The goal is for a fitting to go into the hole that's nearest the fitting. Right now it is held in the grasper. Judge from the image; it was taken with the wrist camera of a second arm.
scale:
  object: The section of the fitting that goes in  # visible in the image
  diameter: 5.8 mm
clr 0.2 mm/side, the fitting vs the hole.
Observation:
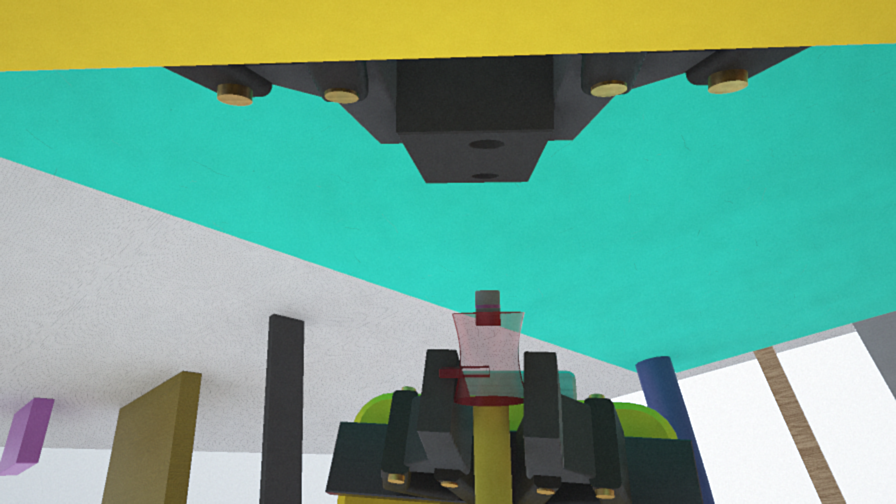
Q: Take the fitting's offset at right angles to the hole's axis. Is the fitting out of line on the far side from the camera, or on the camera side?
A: On the far side from the camera, 3.1 mm.
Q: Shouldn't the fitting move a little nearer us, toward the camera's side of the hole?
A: Yes
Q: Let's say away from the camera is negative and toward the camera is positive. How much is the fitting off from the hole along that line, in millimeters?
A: -3.1 mm
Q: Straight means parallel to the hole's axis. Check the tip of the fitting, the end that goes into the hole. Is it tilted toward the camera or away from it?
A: Away from it
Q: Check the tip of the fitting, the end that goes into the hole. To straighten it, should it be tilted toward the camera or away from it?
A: Toward the camera
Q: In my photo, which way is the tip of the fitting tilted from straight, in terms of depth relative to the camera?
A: Away from the camera
